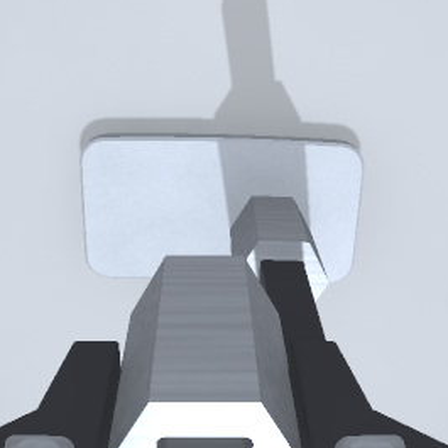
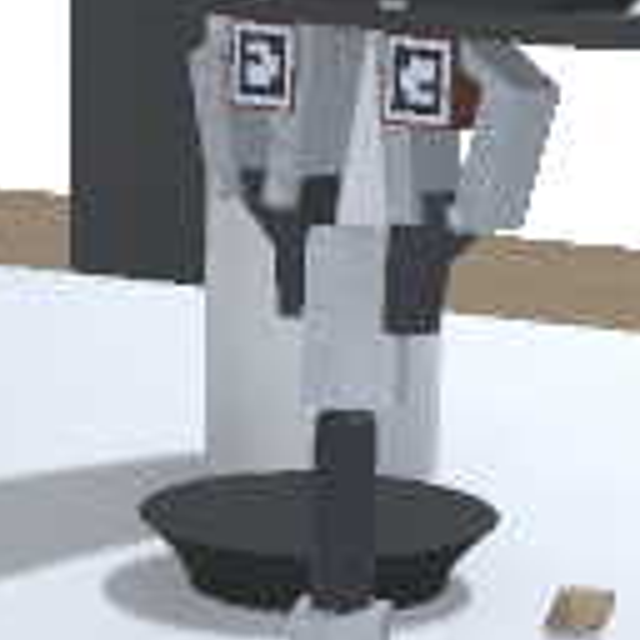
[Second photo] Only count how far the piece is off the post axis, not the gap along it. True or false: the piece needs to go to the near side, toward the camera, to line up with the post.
False
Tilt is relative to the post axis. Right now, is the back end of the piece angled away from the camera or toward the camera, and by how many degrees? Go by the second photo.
Away from the camera, 3 degrees
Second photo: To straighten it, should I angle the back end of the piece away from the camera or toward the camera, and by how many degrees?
Toward the camera, 3 degrees
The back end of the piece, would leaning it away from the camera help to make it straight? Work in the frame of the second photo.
No
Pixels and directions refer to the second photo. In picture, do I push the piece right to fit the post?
No
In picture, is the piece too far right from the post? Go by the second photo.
Yes
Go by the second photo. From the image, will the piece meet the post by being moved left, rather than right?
Yes
